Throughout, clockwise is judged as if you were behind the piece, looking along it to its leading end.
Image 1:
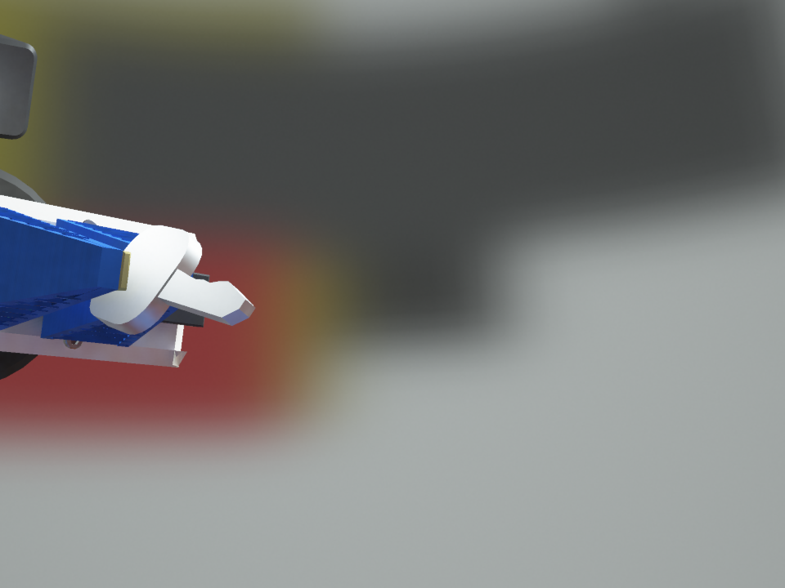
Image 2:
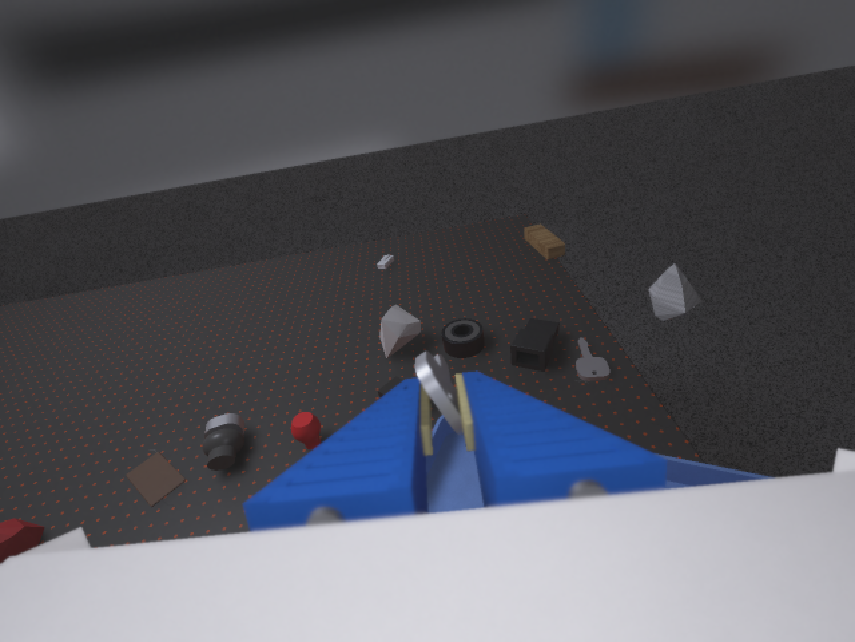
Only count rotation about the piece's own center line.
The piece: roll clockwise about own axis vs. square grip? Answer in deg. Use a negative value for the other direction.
-27

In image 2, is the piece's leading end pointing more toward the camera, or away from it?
Away

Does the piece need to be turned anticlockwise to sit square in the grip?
No
